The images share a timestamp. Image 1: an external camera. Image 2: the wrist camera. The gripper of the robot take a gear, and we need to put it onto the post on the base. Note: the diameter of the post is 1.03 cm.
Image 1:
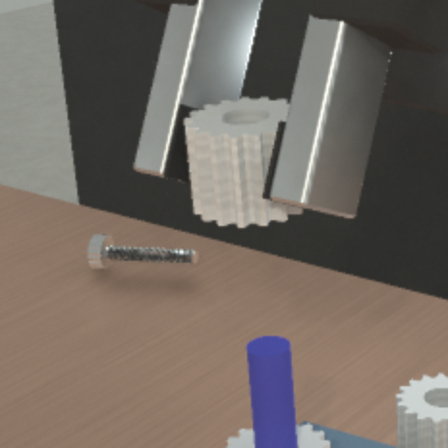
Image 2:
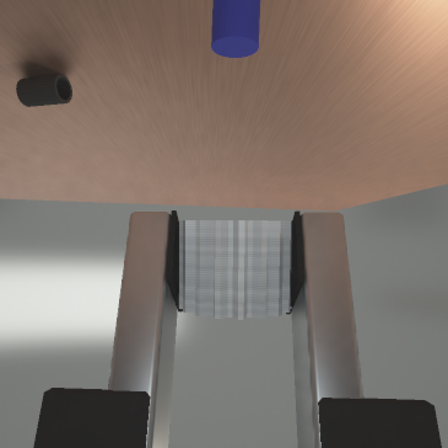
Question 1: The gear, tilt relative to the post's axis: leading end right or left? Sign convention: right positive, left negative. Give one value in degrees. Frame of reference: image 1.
0
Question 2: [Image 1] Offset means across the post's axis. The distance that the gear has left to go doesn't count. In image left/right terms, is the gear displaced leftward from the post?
Yes
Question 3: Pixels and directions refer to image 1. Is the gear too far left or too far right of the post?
left
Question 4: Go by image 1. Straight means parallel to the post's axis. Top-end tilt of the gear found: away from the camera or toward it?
The top end is tilted 3° toward the camera.
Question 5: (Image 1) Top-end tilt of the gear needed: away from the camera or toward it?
The top end needs tilting 3° away from the camera.
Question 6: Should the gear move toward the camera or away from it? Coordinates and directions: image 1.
away
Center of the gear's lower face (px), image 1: (252, 202)
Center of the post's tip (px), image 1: (268, 345)
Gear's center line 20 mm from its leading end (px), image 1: (244, 116)
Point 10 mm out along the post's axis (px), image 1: (265, 306)
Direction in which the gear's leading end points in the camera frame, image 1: [0.07, 0.93, 0.35]
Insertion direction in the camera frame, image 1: [0.07, 0.95, 0.30]
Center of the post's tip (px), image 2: (234, 47)
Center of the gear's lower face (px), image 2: (235, 220)
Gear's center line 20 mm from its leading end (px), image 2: (234, 307)
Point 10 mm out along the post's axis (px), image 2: (233, 94)
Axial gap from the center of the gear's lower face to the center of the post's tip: 37.3 mm
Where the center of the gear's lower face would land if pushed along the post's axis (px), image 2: (241, 55)
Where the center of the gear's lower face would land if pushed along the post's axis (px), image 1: (264, 354)
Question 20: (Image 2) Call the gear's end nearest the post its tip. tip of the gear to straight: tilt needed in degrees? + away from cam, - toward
+3°
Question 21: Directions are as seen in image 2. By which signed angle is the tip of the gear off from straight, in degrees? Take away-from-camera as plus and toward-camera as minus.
-3°
